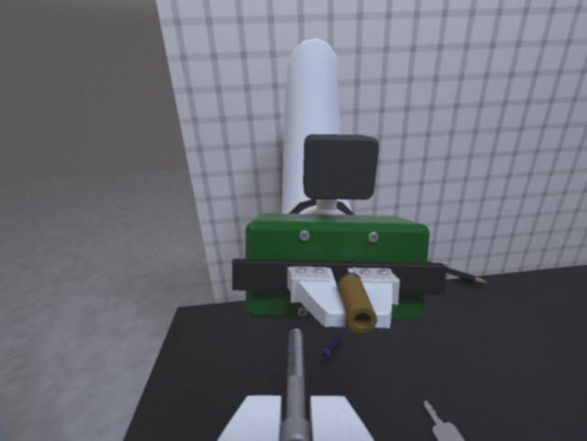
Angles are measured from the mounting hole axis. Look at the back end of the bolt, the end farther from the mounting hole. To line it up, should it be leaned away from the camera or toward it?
Away

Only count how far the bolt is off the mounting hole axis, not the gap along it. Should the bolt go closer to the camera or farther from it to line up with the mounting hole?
Farther

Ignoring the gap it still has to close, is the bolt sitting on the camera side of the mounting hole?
Yes

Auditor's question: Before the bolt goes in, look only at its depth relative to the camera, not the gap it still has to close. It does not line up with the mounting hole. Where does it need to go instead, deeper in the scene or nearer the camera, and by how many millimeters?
Deeper in the scene, 4.7 mm

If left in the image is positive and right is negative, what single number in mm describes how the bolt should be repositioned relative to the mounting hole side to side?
-20.5 mm
